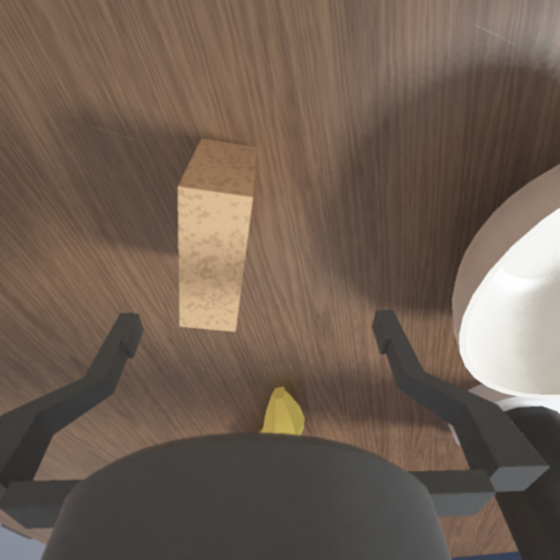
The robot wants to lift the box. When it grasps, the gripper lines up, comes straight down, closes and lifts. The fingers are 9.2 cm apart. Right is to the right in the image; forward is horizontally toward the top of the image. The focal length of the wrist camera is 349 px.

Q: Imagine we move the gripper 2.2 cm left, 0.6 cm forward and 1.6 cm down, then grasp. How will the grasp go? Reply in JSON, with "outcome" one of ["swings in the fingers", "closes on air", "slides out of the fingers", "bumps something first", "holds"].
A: {"outcome": "holds"}

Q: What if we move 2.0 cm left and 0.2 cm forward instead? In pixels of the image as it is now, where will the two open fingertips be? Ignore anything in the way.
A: [89, 319] and [323, 316]

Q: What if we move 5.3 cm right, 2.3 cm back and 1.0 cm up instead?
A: [276, 373] and [493, 370]

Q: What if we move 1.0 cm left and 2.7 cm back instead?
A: [133, 364] and [340, 361]

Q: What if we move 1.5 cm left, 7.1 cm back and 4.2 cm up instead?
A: [118, 510] and [333, 504]
